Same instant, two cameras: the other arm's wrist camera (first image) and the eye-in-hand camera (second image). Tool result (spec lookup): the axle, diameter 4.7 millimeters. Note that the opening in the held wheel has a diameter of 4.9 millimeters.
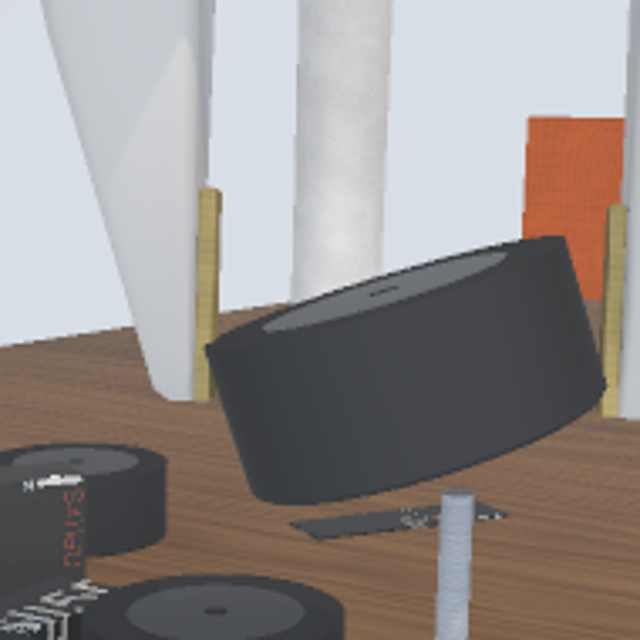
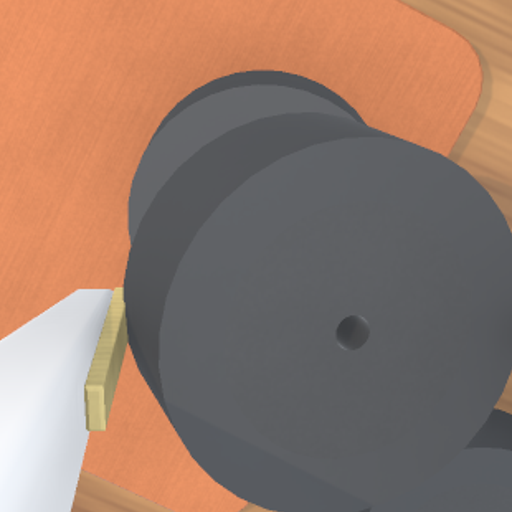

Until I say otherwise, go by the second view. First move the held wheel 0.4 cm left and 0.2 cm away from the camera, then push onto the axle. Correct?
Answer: No. Swing the held wheel's rear end 19° left, pivoting on its leading end. Then make that move, and push it straight on.
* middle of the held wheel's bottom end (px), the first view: [429, 438]
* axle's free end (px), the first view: [457, 492]
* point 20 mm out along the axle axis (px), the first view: [463, 355]
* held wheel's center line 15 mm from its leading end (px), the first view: [398, 337]
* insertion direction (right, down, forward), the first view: [-0.04, 0.99, 0.15]
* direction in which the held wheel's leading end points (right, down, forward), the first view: [0.29, 0.95, 0.16]
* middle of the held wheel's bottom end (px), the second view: [293, 284]
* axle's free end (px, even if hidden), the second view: [264, 283]
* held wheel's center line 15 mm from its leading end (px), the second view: [332, 316]
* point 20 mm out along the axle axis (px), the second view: [265, 329]
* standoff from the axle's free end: 0.8 cm
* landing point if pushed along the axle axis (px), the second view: [292, 266]
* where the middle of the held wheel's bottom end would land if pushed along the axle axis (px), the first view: [427, 496]

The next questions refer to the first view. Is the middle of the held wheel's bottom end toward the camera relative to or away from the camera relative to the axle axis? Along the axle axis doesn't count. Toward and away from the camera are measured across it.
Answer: toward

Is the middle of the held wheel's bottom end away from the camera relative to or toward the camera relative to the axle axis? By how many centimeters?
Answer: 0.3 cm toward
